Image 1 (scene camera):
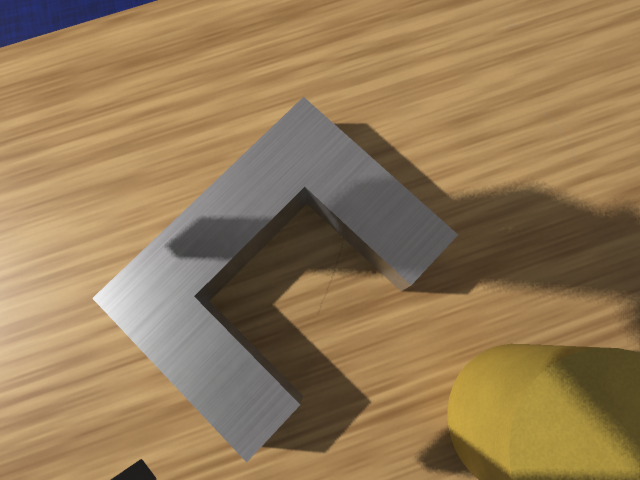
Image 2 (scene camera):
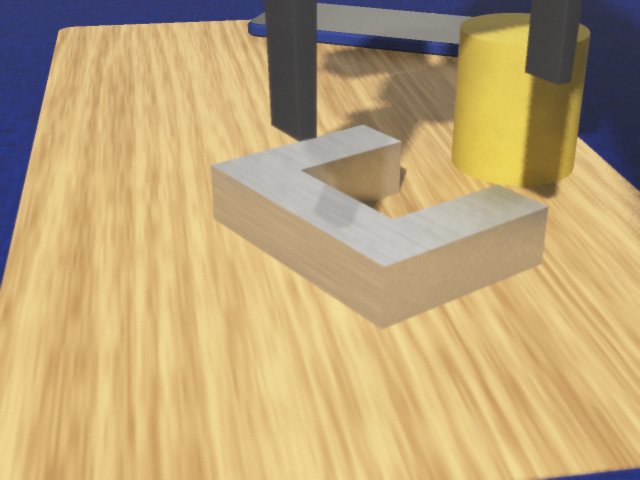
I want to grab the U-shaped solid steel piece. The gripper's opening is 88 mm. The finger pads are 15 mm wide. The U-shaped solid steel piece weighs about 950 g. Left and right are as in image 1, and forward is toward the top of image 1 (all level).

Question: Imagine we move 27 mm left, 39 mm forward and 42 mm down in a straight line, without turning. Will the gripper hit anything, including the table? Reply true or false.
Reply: false
